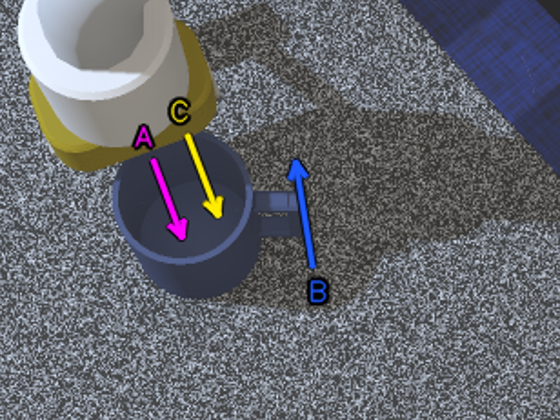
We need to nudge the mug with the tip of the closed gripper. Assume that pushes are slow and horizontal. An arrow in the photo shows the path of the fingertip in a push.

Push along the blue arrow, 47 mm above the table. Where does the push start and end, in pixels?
From [312, 266] to [295, 162]

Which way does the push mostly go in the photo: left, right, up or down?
up

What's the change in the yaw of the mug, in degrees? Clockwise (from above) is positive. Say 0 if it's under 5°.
-37
